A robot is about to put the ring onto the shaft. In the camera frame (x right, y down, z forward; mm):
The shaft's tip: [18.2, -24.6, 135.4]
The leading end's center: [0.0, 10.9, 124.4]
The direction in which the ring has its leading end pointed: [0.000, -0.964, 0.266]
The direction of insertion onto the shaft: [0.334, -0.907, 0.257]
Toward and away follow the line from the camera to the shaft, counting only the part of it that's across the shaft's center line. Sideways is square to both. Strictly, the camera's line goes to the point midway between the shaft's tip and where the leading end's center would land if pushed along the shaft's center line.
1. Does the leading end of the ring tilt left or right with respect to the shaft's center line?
left
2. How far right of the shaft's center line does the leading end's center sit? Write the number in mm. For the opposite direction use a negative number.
-4.7
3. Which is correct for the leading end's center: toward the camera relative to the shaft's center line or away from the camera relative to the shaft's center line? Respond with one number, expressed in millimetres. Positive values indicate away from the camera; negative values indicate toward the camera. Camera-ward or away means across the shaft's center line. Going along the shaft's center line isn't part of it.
-0.7
